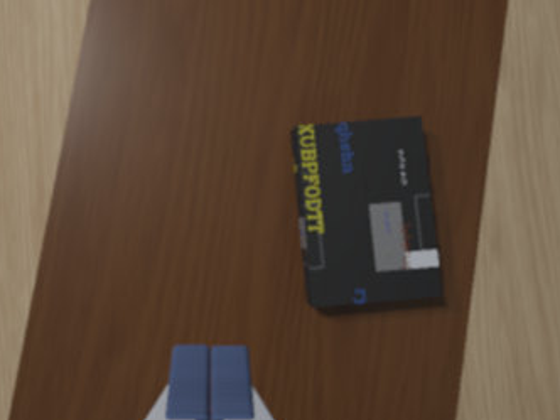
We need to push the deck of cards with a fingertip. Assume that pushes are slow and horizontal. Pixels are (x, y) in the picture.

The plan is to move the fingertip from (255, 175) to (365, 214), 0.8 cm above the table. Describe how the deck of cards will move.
It slides along with almost no turn.
